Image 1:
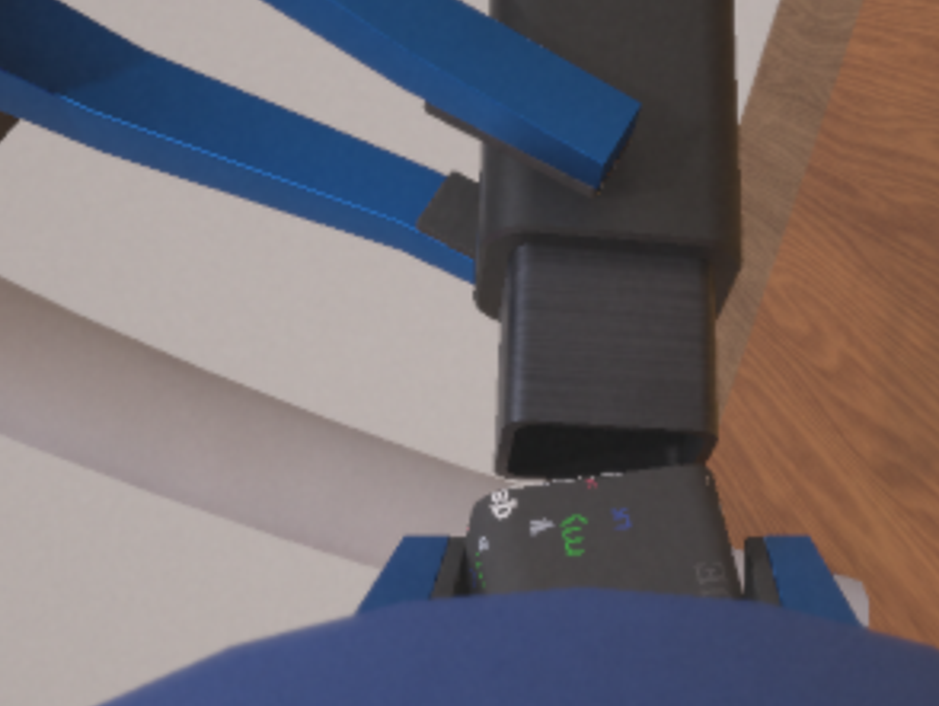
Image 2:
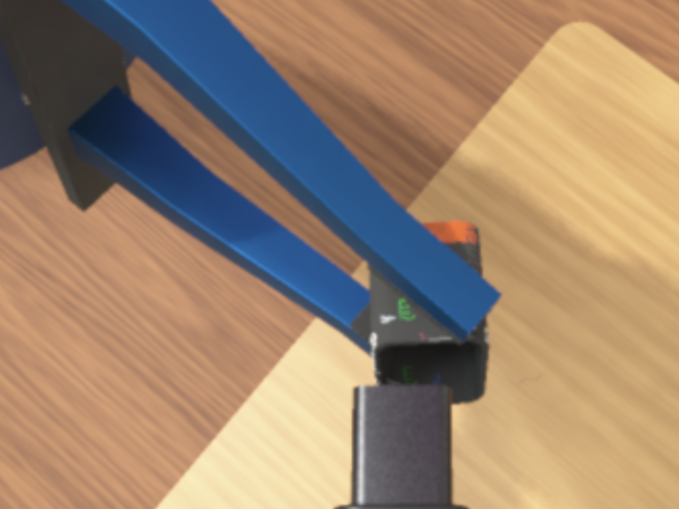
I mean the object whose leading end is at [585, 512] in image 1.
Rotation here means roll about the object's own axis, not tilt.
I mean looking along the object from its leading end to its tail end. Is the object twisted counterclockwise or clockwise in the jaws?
counterclockwise
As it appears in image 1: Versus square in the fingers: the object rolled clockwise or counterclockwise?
clockwise
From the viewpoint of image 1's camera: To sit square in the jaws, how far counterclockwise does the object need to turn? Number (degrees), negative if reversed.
10
